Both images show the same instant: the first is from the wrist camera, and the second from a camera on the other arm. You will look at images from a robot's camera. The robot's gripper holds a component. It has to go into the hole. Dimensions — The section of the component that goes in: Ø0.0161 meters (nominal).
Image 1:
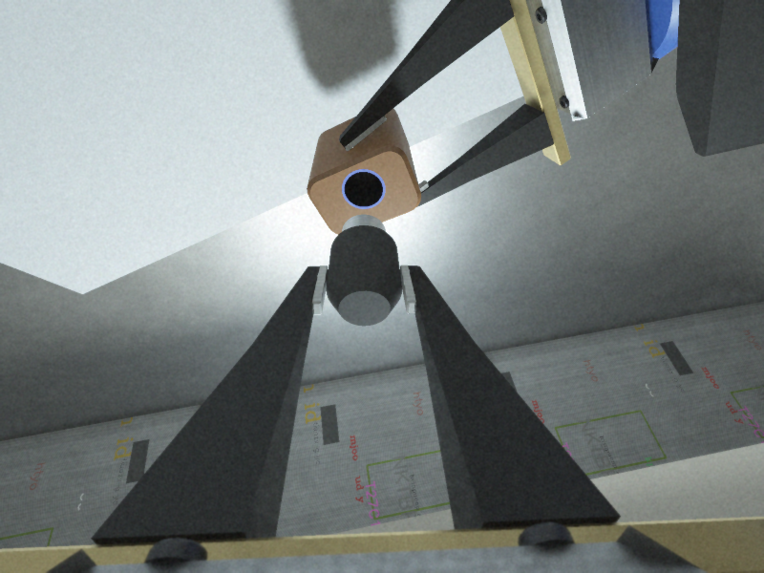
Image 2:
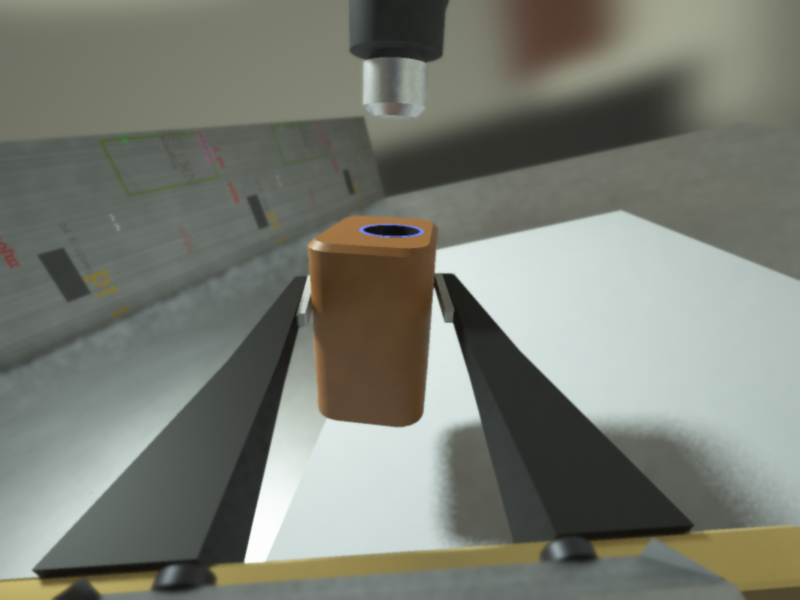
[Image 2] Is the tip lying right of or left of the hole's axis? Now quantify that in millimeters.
0.0 mm
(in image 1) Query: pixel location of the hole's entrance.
(363, 189)
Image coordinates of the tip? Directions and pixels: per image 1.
(363, 229)
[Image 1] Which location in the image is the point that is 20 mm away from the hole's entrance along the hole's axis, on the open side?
(363, 215)
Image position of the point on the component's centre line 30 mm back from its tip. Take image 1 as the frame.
(364, 286)
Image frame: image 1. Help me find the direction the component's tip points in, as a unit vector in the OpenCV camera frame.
[-0.04, -0.69, 0.72]
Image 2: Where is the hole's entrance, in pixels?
(391, 230)
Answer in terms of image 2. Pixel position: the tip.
(394, 117)
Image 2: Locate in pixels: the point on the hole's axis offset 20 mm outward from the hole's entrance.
(393, 156)
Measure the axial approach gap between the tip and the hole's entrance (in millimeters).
29.5 mm
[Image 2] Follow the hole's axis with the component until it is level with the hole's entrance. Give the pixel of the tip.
(391, 230)
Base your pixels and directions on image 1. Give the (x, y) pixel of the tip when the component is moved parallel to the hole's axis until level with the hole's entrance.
(363, 189)
